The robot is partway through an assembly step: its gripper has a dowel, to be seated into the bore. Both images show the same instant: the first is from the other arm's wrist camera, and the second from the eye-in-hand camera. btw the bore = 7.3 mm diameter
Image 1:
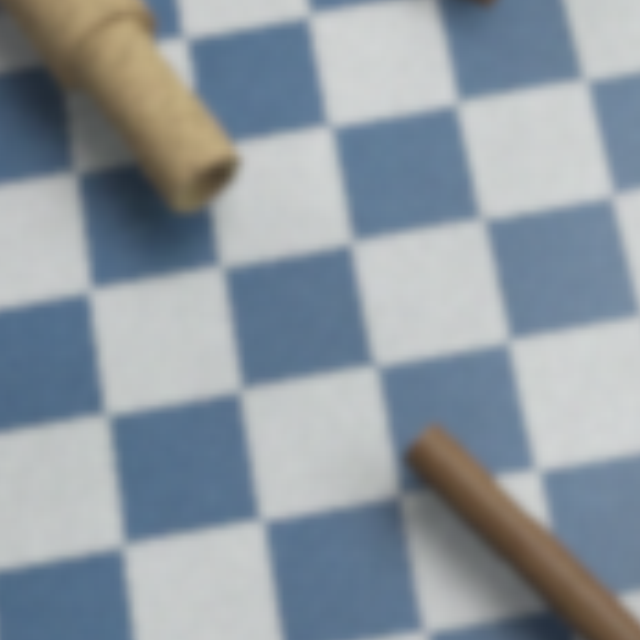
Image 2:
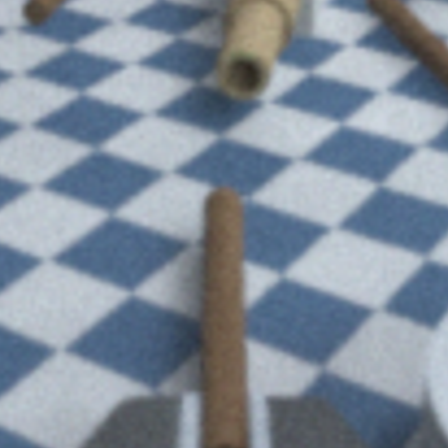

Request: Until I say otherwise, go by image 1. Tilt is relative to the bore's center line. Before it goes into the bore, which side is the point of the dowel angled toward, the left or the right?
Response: It's angled toward the left.

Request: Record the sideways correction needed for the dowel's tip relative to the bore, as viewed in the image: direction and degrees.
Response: Right, 8°

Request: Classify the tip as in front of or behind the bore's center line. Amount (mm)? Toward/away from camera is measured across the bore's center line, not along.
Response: 3.4 mm behind

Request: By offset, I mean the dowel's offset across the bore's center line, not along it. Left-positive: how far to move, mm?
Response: 1.6 mm

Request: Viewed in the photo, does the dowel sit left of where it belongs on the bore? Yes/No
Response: No
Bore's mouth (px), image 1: (208, 184)
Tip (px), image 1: (420, 443)
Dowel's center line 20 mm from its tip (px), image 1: (540, 561)
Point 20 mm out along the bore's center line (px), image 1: (298, 304)
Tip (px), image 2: (222, 203)
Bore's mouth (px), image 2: (242, 75)
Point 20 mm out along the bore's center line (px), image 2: (228, 123)
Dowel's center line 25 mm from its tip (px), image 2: (223, 292)
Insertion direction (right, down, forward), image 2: [0.14, -0.55, 0.82]
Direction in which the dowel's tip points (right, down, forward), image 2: [0.00, -0.56, 0.83]
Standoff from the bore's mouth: 42.0 mm
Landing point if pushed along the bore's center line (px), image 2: (254, 90)
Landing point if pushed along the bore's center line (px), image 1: (225, 185)

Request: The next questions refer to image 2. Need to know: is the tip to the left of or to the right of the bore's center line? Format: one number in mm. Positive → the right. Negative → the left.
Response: 2.9

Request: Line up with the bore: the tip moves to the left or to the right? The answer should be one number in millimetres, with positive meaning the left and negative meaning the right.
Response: 2.9
